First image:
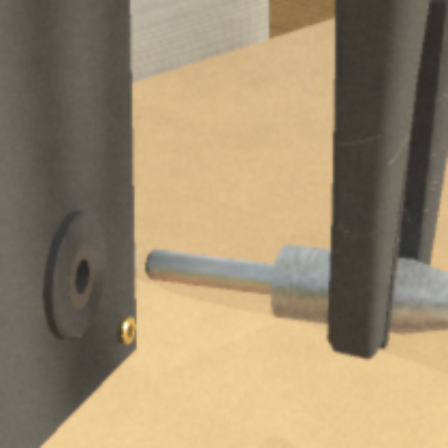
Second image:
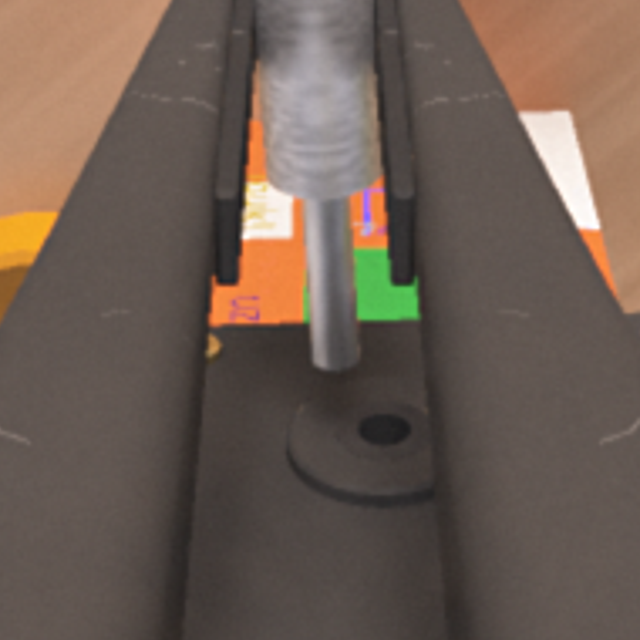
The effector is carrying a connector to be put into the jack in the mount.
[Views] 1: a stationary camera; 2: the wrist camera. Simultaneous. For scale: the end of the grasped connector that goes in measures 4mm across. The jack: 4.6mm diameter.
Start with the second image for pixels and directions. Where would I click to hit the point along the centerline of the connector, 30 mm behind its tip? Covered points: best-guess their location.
(315,33)
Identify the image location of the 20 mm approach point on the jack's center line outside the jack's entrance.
(379,224)
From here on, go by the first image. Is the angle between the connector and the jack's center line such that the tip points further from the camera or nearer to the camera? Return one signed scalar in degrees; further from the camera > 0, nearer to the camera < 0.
-1
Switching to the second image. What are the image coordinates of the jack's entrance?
(384,429)
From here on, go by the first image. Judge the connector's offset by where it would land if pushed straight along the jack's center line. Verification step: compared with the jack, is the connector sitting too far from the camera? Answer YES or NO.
YES
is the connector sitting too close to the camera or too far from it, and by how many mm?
too far from the camera, 2.9 mm
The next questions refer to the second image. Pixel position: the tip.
(336,362)
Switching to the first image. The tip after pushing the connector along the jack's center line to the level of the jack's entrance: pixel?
(93,256)
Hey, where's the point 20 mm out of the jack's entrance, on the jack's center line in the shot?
(226,297)
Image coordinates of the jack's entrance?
(81,276)
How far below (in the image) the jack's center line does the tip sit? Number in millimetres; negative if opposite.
-2.9
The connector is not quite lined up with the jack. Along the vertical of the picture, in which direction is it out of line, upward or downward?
Upward
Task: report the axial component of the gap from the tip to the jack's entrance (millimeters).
7.8 mm
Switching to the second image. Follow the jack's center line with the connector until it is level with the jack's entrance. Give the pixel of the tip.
(339,440)
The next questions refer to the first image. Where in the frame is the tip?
(149,263)
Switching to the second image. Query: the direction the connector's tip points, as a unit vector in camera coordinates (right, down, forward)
[0.06, 0.91, 0.41]
